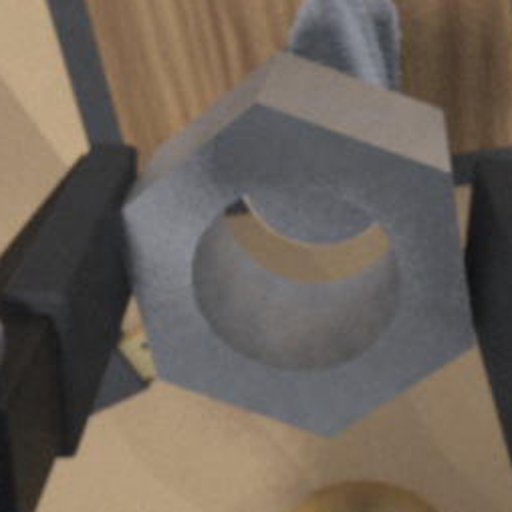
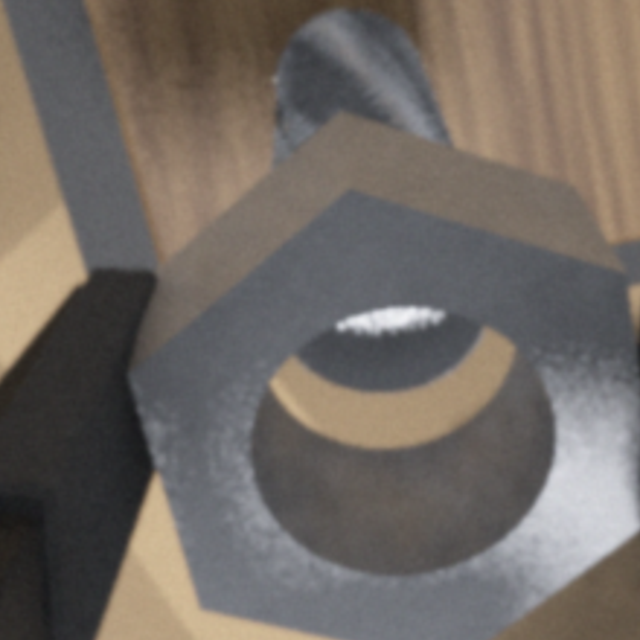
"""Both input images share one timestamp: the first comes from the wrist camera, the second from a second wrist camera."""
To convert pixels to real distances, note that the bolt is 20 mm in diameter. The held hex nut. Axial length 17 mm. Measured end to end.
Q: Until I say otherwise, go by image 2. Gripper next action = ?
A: It's lined up and straight, so slide it straight on.
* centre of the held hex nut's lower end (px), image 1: (311, 205)
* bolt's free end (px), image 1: (317, 178)
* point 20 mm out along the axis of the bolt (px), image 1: (300, 261)
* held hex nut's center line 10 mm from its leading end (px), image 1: (302, 247)
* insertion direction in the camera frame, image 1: [0.07, -0.37, 0.93]
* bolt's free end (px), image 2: (383, 296)
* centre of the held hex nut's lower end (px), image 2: (388, 335)
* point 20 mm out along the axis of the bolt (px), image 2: (400, 413)
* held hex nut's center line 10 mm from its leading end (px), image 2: (397, 397)
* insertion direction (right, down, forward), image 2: [-0.10, -0.37, 0.92]
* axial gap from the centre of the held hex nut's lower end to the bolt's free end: 7 mm
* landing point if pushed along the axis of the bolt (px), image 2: (383, 297)
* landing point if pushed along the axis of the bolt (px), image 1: (317, 178)
